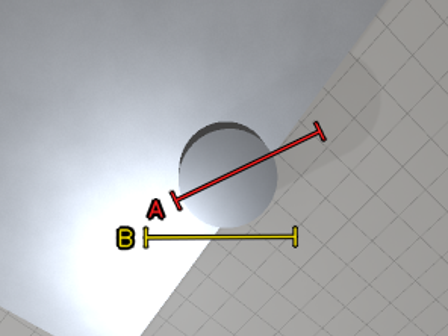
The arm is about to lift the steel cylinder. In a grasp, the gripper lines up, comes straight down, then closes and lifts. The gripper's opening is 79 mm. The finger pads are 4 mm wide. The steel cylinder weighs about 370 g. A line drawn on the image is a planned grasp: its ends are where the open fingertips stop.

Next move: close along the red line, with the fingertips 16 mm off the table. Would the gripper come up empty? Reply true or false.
false
